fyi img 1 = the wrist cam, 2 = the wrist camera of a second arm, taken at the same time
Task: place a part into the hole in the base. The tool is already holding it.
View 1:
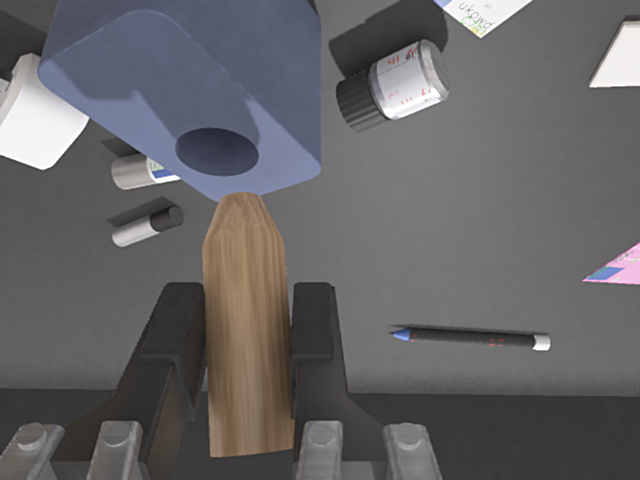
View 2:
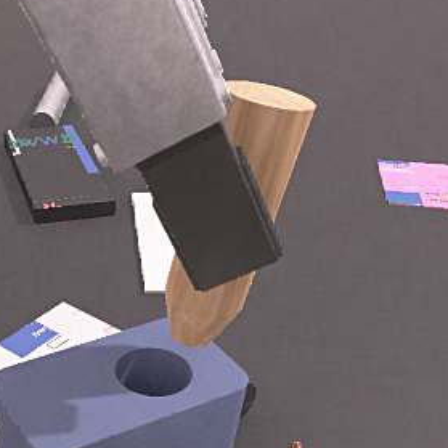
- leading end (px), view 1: [240, 200]
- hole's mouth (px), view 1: [217, 153]
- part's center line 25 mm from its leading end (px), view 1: [246, 291]
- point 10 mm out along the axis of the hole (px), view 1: [214, 186]
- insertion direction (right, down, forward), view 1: [0.00, -0.90, 0.44]
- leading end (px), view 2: [190, 336]
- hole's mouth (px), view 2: [153, 371]
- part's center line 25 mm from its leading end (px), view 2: [217, 253]
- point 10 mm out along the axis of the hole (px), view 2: [156, 342]
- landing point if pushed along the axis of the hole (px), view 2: [186, 360]
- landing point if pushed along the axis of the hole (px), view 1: [242, 173]

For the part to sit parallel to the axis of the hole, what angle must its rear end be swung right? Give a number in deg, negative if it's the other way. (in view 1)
-7.5

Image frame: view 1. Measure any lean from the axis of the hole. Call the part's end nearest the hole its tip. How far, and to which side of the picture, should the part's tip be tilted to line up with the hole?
7.5° to the right

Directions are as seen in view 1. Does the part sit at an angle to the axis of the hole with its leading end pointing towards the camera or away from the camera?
towards

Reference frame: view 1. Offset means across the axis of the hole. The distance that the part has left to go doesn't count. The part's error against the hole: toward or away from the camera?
Away

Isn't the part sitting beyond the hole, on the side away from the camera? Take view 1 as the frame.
Yes

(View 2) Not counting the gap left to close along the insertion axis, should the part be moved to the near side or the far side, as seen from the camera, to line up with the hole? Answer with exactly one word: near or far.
near

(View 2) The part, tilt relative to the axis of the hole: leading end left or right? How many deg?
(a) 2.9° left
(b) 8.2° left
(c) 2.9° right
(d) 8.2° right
b

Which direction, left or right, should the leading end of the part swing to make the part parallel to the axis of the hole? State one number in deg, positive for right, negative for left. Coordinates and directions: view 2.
8.2
